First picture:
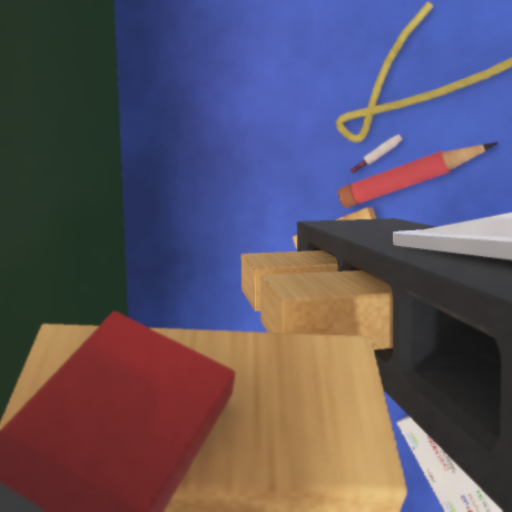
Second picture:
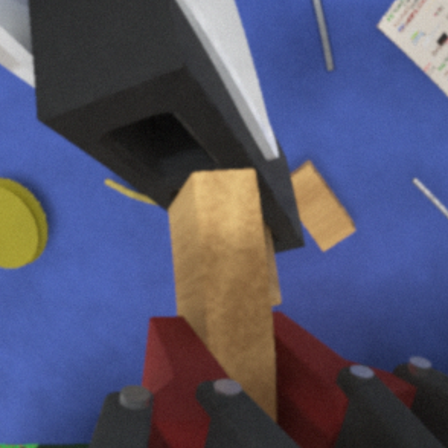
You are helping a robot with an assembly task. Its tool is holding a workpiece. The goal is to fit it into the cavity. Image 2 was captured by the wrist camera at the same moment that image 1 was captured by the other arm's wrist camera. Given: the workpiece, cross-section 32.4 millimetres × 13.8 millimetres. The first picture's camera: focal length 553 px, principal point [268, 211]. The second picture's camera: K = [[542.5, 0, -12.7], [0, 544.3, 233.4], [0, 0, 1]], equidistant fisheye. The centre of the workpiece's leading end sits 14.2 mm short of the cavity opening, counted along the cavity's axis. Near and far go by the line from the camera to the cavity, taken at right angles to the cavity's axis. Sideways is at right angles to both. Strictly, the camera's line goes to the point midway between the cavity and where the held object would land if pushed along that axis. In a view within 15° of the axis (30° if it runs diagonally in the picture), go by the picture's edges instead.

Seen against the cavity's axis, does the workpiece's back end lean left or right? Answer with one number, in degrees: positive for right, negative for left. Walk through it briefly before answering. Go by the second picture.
Tip at [207, 191]
30 mm back along its center line: [220, 325]
If it were straight, that would be at [225, 323]
The difference has a component of 5.0 px left
At about 4.54 px/mm, that's 5.0 / 4.54 = 1.1 mm
Its back end leans asin(1.1 / 30) = 2° that way, so its tip points right
=> -2
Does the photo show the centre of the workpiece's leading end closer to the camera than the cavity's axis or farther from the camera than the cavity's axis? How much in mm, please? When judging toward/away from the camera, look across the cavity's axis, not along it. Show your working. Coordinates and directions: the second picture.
The second picture: tip at [207, 191], cavity at [165, 154]
The first picture: tip at [379, 425], cavity at [440, 358]
Let g be the gap along the axis, d the offset away from the second picture's camera, and s the offset to the right in the second picture
s ≈ 8.5 mm
In the second picture it looks 9.7 mm out along the axis: 0.9 g + 0.44 d - 0.01 s = 9.7
In the first picture it looks 10.9 mm across the axis (down is positive): -0.61 d + 0.79 s = 10.9
Solving: g = 14.2 mm, d = -6.9 mm
=> closer, 6.9 mm
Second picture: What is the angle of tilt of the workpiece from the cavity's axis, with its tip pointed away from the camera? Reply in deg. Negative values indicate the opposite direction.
-7
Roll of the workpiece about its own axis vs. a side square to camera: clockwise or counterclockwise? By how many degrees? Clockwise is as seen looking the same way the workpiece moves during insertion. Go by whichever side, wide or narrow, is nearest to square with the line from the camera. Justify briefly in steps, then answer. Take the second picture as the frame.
Across its tip, its midline runs from [178, 193] to [235, 190]
Square to the camera, that would run from [177, 195] to [236, 187]
So it's rolled about 15° clockwise
=> clockwise, 15°
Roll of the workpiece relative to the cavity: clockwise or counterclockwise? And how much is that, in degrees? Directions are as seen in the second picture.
clockwise, 30°
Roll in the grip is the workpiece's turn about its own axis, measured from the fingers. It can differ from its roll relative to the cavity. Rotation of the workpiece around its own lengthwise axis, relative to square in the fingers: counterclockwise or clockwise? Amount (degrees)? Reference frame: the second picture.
counterclockwise, 8°
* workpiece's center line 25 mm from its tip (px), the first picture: [242, 422]
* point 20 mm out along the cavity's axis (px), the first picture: [341, 366]
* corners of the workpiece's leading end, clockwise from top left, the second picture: [192, 171], [256, 168], [218, 207], [167, 210]
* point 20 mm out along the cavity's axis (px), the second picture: [176, 230]
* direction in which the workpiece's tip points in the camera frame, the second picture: [-0.03, -0.98, 0.20]
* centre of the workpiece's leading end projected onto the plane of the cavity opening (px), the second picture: [196, 136]
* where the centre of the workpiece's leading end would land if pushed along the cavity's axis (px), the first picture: [450, 418]
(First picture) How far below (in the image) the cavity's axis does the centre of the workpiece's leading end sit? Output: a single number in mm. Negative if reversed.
10.9
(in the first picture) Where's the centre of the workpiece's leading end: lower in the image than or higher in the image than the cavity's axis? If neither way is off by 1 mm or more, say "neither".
lower
